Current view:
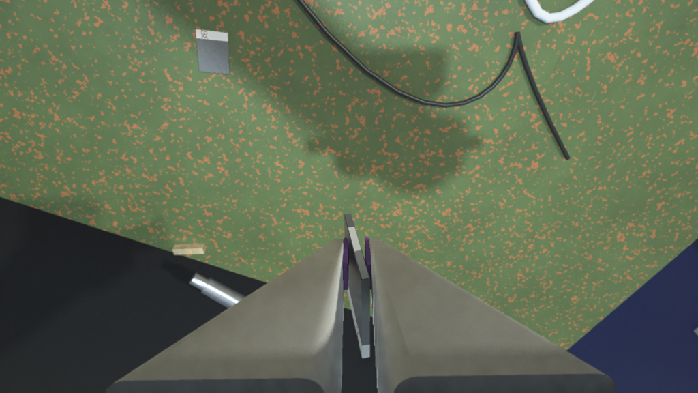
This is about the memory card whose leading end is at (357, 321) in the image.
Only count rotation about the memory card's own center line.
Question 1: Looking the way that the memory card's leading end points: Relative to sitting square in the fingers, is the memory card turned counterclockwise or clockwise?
Counterclockwise
